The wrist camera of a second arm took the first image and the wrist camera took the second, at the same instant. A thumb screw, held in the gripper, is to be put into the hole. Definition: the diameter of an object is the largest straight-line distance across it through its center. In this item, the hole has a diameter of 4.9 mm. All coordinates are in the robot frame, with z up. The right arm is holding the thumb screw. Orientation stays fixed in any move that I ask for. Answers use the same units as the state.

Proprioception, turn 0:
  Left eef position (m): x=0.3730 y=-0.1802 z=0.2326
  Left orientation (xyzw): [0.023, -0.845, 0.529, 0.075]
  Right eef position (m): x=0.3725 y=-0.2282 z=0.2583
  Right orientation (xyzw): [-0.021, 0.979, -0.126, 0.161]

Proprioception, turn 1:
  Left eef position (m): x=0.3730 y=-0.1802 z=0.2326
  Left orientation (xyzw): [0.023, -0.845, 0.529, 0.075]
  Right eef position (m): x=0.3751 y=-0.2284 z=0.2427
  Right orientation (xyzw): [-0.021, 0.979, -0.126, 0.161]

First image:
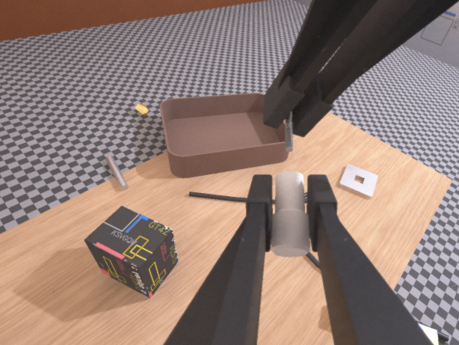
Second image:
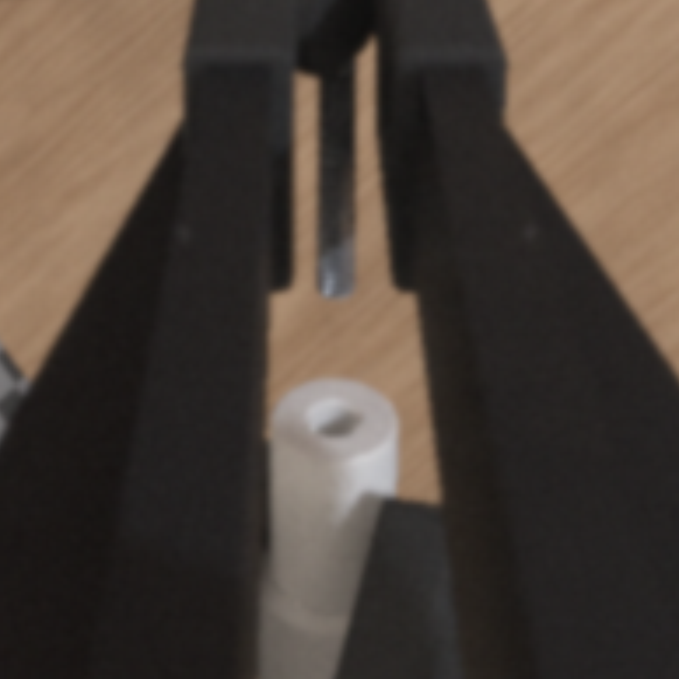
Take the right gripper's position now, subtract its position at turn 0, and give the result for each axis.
x=0.0026 y=-0.0002 z=-0.0156
